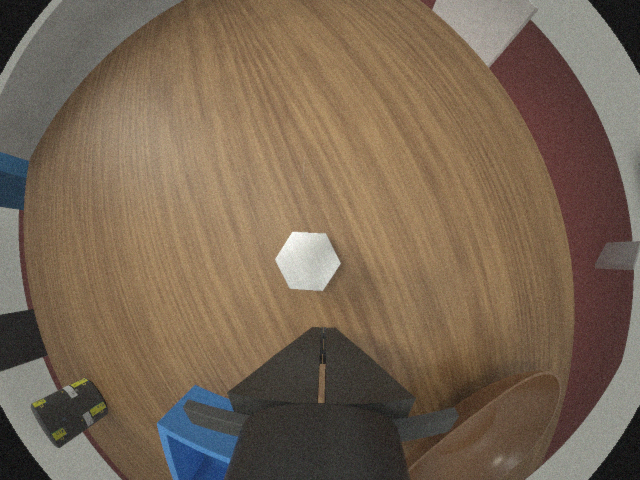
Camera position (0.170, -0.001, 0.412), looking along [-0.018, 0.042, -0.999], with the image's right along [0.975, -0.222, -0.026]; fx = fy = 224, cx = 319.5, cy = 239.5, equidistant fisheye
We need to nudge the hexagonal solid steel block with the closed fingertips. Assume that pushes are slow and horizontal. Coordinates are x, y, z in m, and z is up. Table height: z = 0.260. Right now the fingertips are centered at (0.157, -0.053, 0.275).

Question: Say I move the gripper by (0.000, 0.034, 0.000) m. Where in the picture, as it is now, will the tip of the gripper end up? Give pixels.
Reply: (312, 280)

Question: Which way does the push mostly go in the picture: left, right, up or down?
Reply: up

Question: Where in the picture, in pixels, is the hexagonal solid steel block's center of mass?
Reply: (308, 260)

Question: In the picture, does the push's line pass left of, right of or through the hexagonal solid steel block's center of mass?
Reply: Through it

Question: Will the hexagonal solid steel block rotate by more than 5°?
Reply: No
